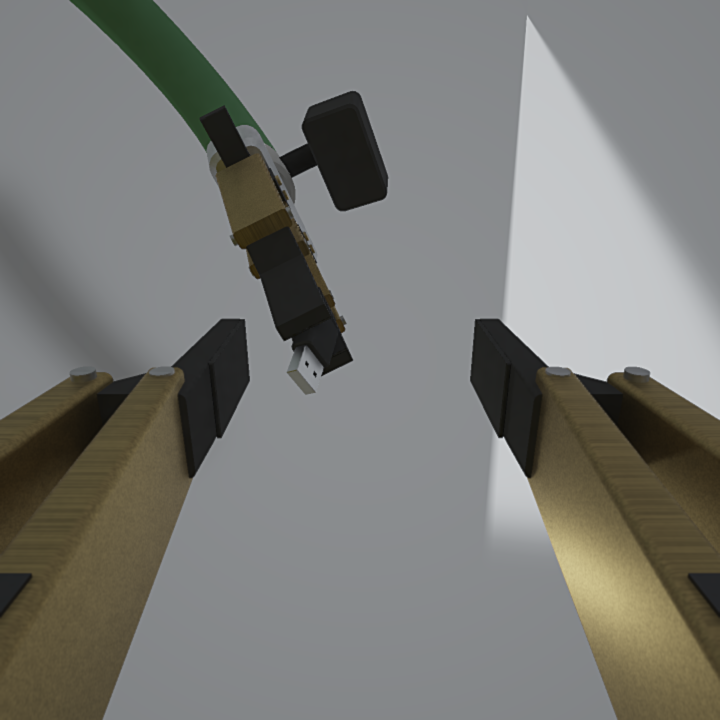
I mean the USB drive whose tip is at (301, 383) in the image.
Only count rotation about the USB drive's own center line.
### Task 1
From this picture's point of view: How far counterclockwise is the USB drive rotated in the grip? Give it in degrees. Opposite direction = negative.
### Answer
8
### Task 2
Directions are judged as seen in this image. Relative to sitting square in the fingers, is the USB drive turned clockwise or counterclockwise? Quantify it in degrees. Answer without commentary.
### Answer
8 degrees counterclockwise
